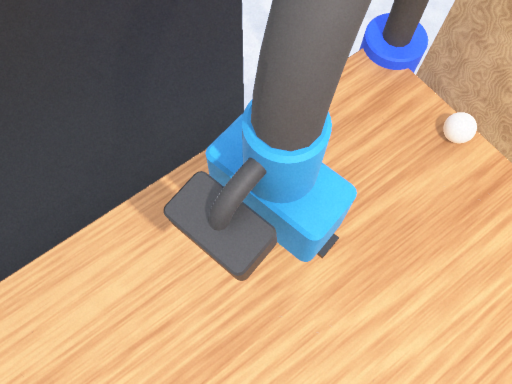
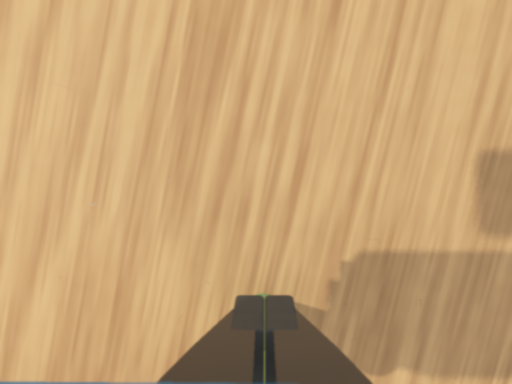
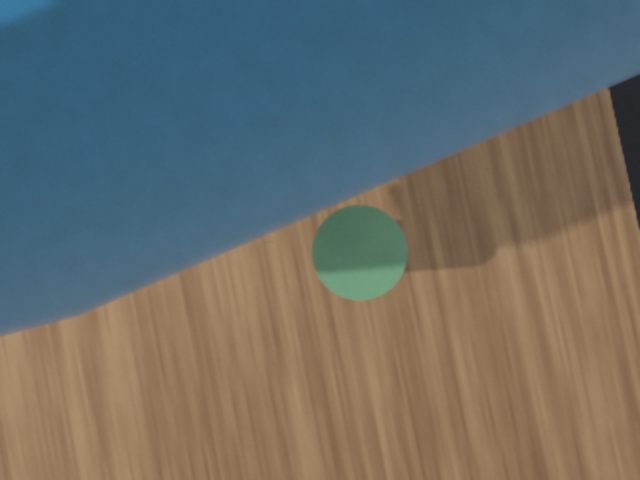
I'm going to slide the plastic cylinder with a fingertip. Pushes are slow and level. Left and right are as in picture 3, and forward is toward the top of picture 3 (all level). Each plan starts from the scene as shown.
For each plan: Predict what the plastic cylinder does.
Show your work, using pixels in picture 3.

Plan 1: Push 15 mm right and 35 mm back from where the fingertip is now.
Center of mass: (346, 252)
Path: (312, 150) to (359, 258)
The push is 94 mm up, and the edge of the base is 13 mm past the center of mass.
Tipping takes table friction over about 0.1, and most tables have more.
Answer: It starts to tip over.

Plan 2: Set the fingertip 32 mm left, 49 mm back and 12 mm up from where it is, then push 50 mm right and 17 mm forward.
Center of mass: (346, 252)
Path: (203, 305) to (374, 247)
The push is 107 mm up, and the edge of the base is 13 mm past the center of mass.
Tipping takes table friction over about 0.1, and most tables have more.
Answer: It starts to tip over.
